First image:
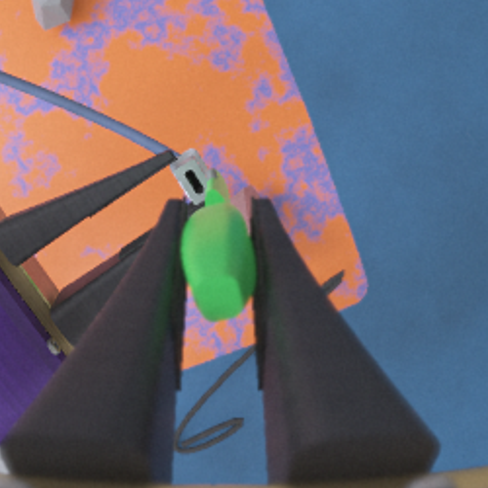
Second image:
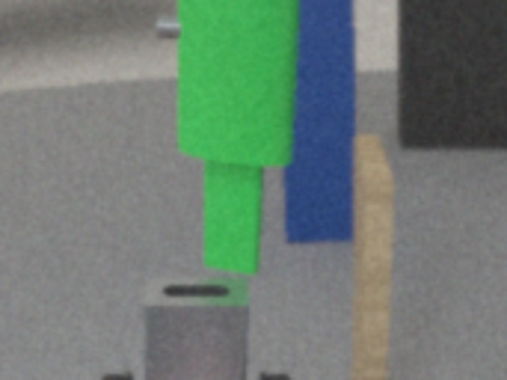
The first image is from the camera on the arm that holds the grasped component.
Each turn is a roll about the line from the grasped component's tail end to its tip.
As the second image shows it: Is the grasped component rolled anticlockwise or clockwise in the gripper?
anticlockwise
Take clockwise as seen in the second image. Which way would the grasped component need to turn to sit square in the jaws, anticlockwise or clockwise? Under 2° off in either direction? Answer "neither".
clockwise
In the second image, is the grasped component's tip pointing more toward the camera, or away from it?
away
